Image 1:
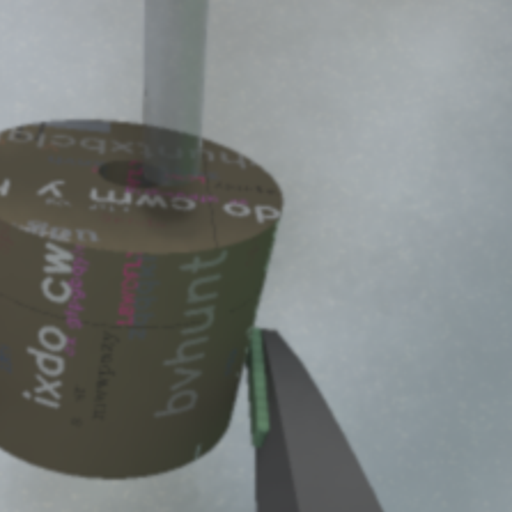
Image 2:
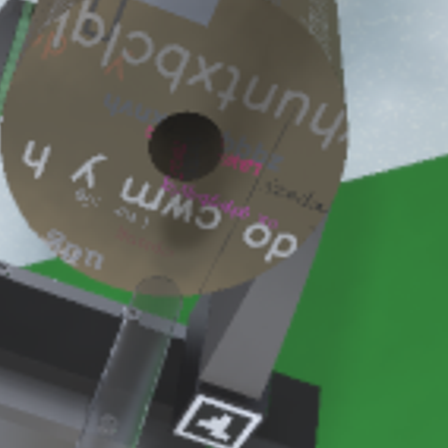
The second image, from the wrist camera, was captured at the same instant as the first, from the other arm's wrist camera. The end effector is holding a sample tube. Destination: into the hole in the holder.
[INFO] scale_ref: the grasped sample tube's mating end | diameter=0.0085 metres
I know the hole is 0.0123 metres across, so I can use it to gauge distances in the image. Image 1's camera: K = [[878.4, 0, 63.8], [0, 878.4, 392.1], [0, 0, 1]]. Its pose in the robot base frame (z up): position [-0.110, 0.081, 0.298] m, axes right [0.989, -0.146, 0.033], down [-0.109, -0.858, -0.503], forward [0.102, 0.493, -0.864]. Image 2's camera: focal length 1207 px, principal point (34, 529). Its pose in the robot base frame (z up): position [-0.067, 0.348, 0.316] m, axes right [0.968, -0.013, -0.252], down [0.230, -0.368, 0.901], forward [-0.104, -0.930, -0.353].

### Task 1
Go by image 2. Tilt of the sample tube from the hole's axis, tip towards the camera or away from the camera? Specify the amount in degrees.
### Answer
1 deg towards
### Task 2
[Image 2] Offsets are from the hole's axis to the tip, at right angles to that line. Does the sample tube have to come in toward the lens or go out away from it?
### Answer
in
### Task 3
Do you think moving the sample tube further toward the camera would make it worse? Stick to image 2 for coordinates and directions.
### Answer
No
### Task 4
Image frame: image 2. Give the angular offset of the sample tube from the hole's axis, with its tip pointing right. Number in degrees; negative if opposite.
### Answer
+8
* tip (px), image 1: (171, 174)
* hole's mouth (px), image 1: (132, 173)
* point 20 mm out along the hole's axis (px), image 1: (147, 56)
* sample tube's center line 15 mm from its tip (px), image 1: (174, 74)
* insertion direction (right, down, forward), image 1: [-0.08, 0.80, 0.59]
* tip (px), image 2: (159, 294)
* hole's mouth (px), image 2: (186, 147)
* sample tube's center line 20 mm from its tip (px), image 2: (134, 365)
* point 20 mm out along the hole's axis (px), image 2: (179, 211)
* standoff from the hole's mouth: 9 mm
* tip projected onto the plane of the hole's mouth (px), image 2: (163, 264)
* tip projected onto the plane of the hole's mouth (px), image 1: (162, 232)
